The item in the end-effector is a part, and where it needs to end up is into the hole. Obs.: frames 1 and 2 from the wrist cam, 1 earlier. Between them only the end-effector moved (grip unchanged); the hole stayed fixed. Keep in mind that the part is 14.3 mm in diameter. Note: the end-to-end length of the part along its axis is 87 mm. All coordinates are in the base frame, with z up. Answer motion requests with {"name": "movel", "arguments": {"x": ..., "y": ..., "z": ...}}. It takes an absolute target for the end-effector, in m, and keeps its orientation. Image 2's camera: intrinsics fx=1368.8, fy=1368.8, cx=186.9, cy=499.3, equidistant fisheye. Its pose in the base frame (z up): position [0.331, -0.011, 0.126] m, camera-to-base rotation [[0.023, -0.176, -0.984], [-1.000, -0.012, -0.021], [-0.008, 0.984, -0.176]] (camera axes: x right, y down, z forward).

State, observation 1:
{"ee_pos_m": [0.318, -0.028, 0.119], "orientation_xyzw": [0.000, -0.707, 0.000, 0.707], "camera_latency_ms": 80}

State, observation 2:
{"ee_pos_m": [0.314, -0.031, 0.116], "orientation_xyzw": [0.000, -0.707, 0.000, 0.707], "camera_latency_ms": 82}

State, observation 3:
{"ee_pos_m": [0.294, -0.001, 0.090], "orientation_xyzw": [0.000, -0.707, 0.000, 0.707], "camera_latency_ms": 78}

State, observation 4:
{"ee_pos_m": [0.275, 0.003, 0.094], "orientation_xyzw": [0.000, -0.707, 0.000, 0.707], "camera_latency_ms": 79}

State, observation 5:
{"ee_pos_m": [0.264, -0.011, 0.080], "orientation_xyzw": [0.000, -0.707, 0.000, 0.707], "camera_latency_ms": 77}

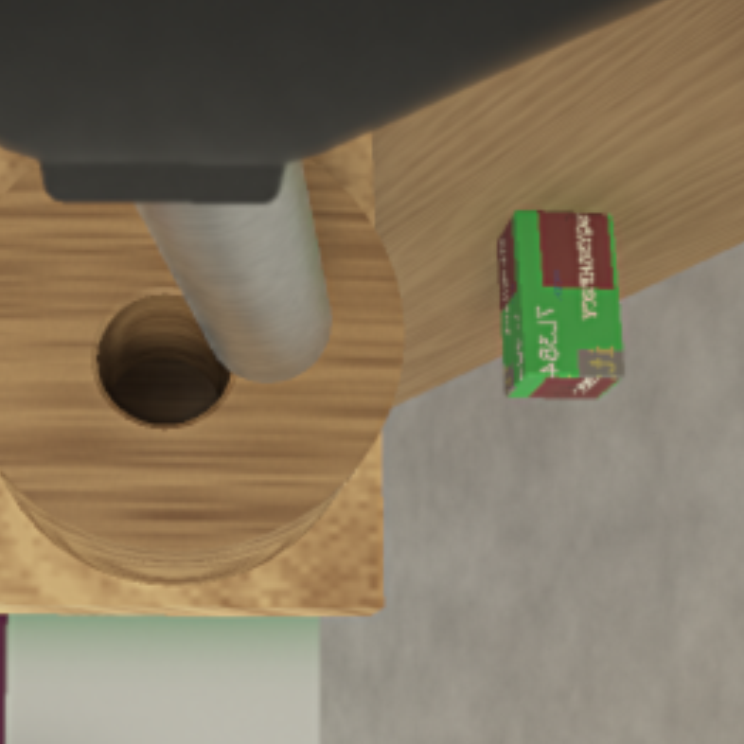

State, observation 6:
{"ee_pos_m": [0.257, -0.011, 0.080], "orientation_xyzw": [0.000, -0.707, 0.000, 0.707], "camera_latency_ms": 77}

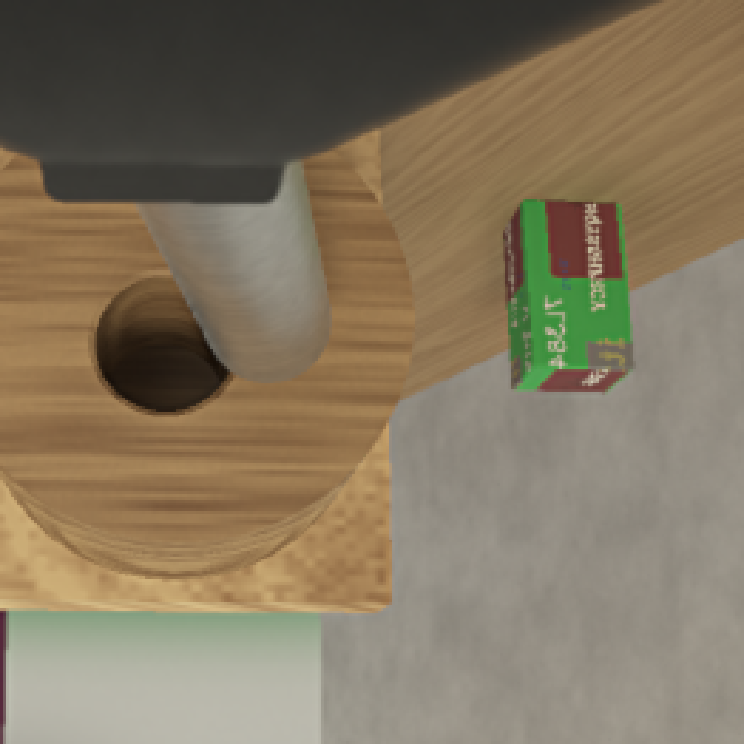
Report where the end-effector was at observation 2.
[0.314, -0.031, 0.116]
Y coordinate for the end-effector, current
-0.011 m
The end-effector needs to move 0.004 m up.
{"name": "movel", "arguments": {"x": 0.257, "y": -0.011, "z": 0.084}}
